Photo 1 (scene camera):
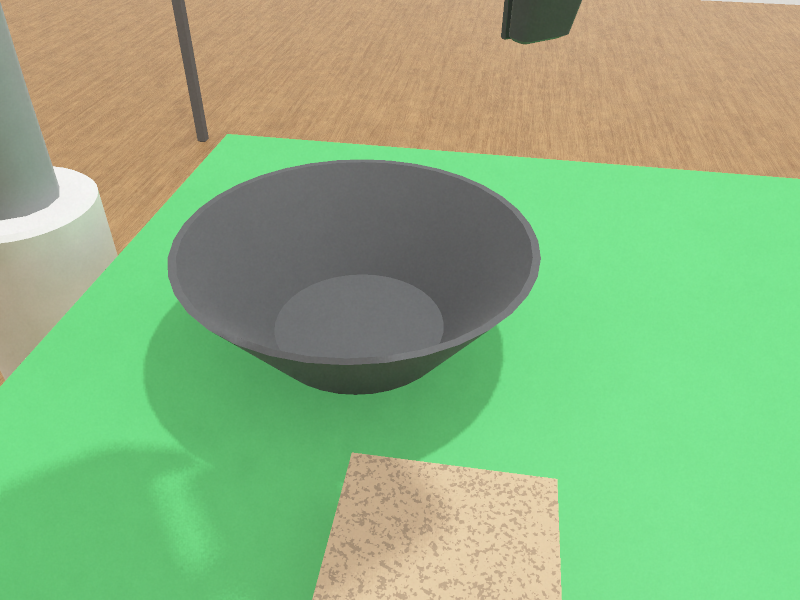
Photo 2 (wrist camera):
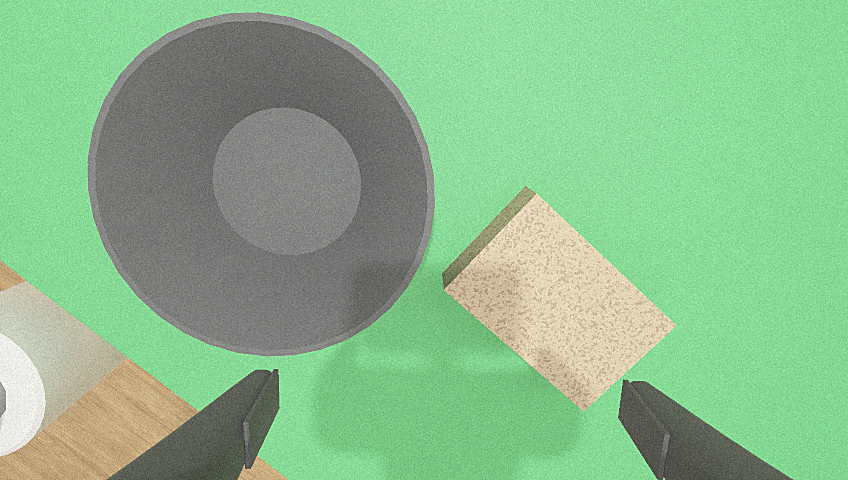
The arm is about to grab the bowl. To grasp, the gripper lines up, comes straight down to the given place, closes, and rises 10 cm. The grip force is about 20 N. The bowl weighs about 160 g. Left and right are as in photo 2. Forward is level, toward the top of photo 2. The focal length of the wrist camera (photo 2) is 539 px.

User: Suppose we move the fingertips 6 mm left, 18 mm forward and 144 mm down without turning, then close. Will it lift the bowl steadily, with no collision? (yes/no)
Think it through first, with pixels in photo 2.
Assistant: Open fingertips: (336, 214) and (510, 220)
Their height above the table: 34 mm
Way in: clear.
The fingers overlap it by 19 mm from their tips.
Width at the pads: 18 mm
Once gripped, the pads press on it about 25° from head-on.
Weight: about 160 g
Center of mass: (278, 188), 74 mm horizontally from the middle of where it's gripped
That's more twist than the pads can resist.
Answer: no

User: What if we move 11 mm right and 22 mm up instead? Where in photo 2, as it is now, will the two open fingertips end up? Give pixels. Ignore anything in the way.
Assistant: (302, 437) and (702, 448)

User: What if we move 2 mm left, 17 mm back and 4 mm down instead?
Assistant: (279, 435) and (602, 444)

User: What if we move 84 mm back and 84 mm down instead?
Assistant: (339, 465) and (537, 470)

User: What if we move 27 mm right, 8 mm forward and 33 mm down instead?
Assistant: (390, 313) and (670, 322)

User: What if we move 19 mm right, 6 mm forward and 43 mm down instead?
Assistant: (368, 306) and (632, 314)

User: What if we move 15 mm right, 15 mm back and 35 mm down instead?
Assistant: (355, 377) and (623, 384)

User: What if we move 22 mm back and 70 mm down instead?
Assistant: (328, 350) and (552, 357)
